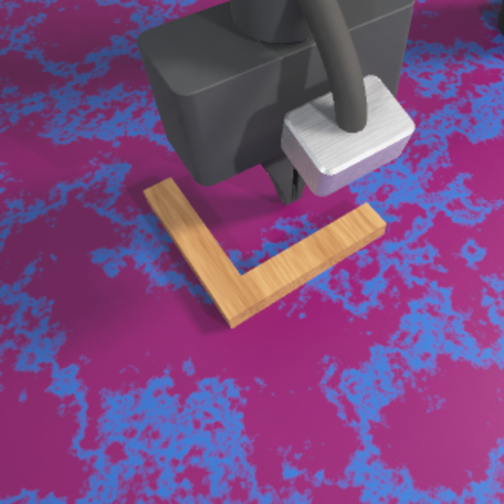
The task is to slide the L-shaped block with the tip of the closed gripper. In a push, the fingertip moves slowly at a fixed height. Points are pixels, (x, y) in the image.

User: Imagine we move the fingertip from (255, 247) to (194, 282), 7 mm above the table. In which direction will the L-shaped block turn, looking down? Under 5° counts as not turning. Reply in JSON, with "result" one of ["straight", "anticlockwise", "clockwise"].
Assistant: {"result": "straight"}
